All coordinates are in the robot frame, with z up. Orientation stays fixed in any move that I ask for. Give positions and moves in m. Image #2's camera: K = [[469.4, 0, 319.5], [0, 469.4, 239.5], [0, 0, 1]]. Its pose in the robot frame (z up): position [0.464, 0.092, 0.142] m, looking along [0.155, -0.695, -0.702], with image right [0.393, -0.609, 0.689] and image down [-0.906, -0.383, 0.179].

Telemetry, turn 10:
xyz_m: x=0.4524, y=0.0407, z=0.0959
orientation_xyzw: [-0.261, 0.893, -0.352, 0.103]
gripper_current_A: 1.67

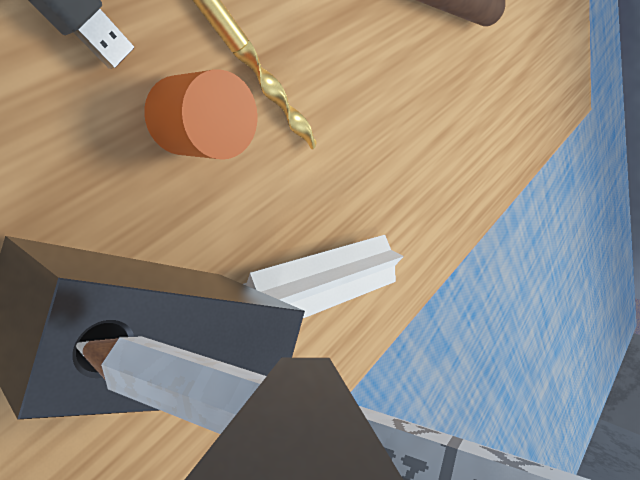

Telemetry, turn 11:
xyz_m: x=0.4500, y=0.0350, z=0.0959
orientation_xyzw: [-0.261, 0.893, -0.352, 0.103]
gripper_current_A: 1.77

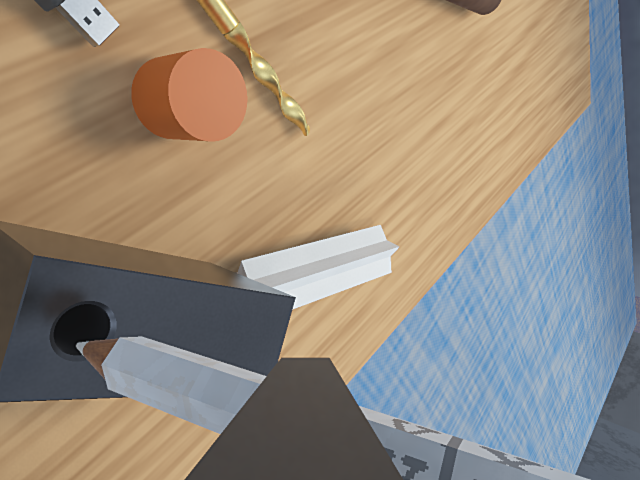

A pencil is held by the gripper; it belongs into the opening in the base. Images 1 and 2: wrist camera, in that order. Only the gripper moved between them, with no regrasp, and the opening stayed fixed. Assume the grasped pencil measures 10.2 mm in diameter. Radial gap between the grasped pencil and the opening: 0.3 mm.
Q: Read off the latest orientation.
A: [-0.261, 0.893, -0.352, 0.103]

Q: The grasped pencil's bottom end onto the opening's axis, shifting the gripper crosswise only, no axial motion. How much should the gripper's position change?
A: x=0.0015, y=-0.0025, z=0.0000

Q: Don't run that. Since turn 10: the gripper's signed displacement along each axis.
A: x=-0.0024, y=-0.0057, z=0.0000
